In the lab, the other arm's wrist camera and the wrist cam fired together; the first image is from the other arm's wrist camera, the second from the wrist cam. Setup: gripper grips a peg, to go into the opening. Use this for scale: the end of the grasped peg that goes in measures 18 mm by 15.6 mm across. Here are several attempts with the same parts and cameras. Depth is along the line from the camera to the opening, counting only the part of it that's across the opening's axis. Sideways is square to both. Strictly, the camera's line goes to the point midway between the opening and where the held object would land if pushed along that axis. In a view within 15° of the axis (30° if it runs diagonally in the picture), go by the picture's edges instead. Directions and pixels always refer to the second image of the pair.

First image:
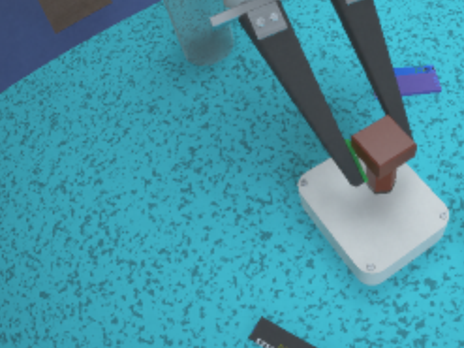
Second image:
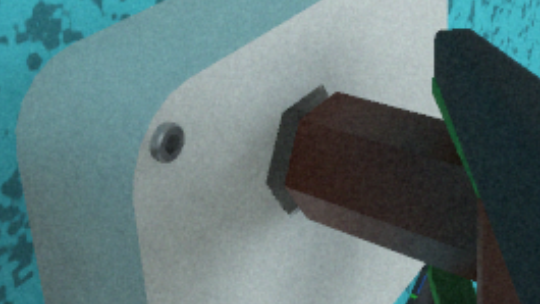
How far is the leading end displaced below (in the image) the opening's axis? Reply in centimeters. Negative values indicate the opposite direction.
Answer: -0.01

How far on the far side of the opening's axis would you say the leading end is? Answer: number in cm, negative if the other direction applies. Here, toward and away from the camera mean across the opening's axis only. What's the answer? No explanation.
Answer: 0.01

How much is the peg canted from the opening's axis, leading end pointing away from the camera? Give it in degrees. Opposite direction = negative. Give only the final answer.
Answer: 0

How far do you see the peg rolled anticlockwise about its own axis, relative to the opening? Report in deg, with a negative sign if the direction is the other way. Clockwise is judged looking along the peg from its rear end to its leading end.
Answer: 0

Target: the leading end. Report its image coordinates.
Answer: [319, 153]

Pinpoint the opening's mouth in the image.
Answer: [306, 150]

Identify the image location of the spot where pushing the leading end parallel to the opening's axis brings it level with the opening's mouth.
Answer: [307, 149]

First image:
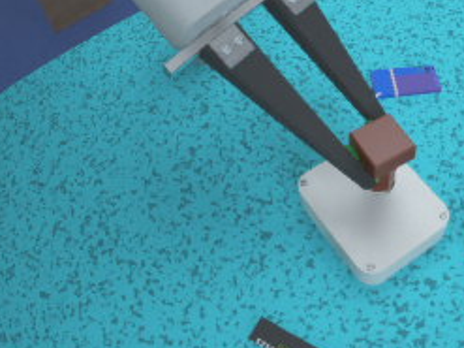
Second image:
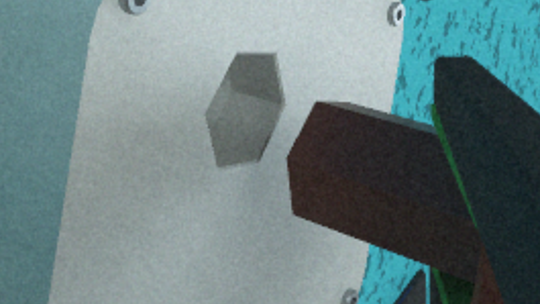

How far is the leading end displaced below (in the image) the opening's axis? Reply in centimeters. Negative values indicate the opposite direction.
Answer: 0.32

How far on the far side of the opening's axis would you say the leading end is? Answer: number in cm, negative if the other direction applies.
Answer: 0.43

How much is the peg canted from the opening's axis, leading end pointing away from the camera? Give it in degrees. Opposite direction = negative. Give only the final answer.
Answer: -1

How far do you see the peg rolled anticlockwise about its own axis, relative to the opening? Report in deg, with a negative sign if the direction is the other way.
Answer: -4

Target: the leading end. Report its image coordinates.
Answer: [319, 155]

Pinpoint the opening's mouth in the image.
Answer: [248, 109]

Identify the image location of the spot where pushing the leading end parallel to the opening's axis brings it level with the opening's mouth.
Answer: [257, 135]

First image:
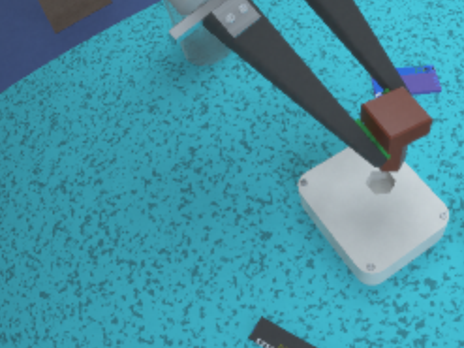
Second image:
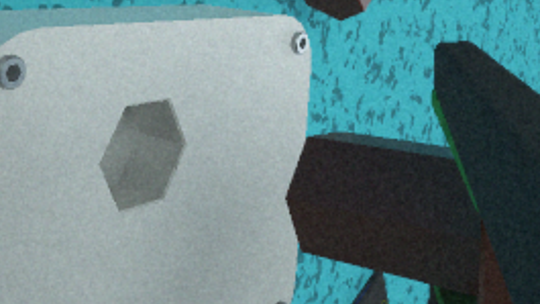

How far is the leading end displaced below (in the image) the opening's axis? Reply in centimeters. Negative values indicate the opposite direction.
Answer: -0.20

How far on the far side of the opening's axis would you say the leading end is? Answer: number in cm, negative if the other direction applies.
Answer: 0.48

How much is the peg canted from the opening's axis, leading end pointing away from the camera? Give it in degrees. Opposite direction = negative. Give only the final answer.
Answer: 1

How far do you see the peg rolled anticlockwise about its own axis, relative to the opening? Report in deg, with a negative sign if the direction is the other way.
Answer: -4

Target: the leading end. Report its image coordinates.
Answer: [319, 188]

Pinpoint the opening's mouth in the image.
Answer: [145, 154]

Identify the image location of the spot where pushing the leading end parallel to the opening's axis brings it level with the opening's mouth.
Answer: [168, 147]
